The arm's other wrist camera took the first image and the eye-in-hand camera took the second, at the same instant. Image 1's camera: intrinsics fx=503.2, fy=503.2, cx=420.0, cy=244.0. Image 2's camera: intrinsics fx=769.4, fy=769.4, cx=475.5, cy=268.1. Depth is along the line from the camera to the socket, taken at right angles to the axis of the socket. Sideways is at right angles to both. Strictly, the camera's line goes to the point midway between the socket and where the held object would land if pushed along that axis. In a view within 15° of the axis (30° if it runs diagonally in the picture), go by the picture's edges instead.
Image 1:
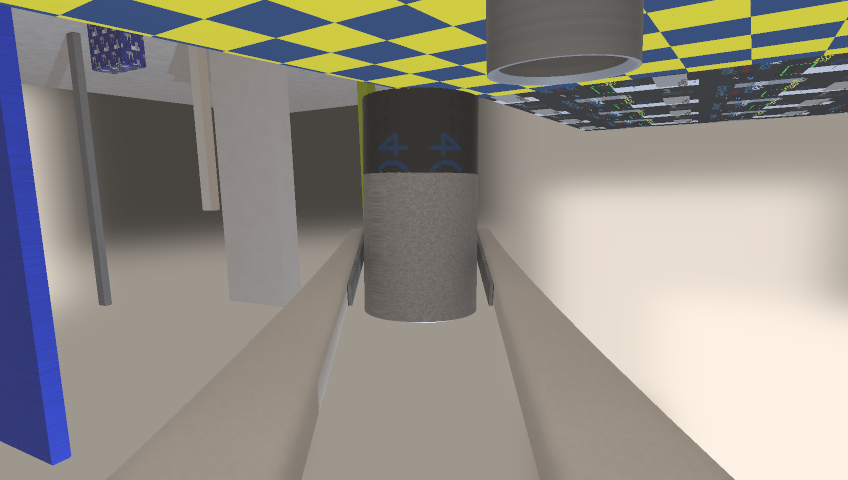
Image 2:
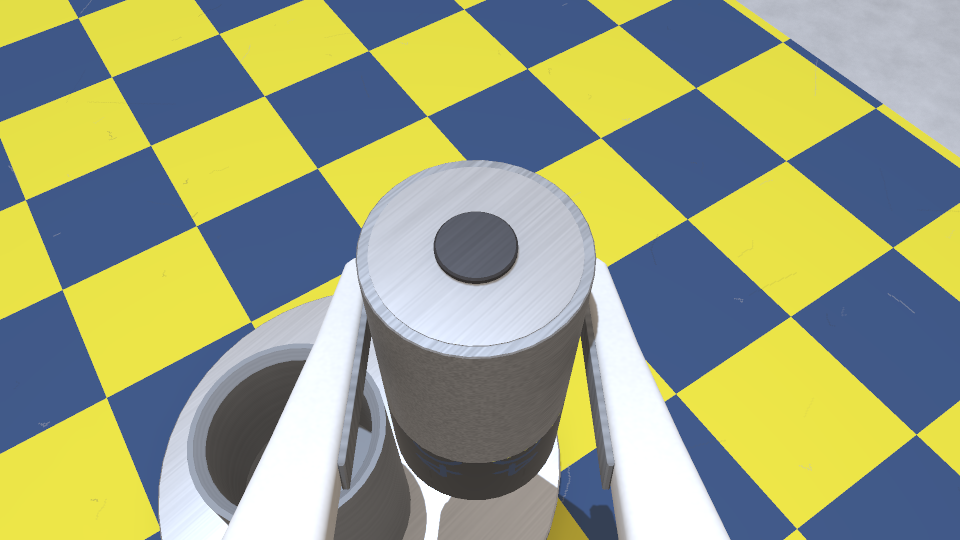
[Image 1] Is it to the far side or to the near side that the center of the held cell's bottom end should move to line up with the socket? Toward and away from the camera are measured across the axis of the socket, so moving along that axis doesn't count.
far side
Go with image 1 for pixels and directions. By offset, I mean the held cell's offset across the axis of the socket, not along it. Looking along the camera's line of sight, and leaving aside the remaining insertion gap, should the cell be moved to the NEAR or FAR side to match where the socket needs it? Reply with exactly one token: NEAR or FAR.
FAR
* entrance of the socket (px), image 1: (561, 72)
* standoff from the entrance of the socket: 6.2 mm
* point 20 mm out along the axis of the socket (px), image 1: (561, 143)
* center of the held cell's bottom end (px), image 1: (420, 98)
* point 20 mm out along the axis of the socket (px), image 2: (262, 387)
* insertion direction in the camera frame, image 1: [-0.03, -0.99, -0.14]
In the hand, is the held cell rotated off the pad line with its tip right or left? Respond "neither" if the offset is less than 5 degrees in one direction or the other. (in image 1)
neither
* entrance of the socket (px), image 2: (287, 429)
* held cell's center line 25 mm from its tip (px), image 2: (475, 365)
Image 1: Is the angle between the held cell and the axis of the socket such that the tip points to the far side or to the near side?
far side
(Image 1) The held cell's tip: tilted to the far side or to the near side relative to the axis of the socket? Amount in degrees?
far side, 2 degrees
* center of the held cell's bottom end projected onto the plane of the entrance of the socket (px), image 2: (476, 431)
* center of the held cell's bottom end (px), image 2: (475, 419)
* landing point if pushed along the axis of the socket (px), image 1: (419, 76)
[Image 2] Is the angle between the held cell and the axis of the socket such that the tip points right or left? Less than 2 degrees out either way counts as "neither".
neither
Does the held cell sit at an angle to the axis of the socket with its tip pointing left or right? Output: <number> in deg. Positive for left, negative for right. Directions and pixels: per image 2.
+1
